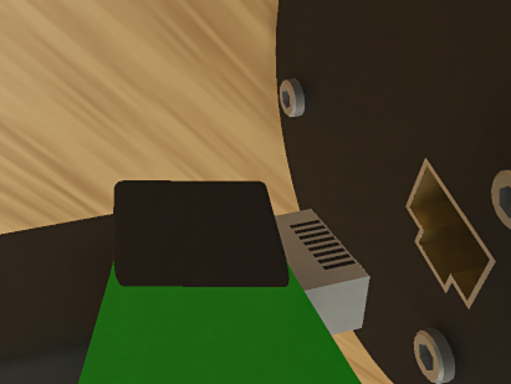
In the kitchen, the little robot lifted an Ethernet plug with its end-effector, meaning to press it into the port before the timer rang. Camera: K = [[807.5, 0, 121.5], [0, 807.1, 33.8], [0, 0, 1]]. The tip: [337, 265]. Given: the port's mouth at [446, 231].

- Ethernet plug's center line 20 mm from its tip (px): [159, 303]
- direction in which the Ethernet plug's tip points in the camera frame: [0.96, -0.12, 0.27]
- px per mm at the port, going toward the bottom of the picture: 9.9
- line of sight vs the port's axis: 60 deg
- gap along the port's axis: 11.8 mm
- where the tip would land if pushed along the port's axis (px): [436, 246]
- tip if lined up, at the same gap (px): [344, 250]
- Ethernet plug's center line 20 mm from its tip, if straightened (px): [155, 299]
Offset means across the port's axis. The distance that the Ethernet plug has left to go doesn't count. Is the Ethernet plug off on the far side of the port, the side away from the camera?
Yes
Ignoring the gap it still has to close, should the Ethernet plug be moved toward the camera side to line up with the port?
Yes
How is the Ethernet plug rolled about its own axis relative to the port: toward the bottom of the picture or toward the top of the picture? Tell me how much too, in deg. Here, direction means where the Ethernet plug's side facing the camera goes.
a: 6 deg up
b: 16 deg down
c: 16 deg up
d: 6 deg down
c
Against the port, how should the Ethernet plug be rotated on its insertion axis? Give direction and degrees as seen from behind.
Clockwise 16°
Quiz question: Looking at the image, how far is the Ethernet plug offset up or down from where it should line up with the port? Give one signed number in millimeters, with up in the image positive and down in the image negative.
-1.3 mm
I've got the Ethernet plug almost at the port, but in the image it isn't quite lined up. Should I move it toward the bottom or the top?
top
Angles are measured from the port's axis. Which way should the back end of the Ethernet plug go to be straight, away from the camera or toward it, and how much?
Away from the camera, 4 degrees.
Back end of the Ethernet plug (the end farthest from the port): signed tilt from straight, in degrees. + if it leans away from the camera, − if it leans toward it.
-4°
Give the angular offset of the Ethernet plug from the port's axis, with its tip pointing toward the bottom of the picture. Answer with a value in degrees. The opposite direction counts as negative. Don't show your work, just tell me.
-1
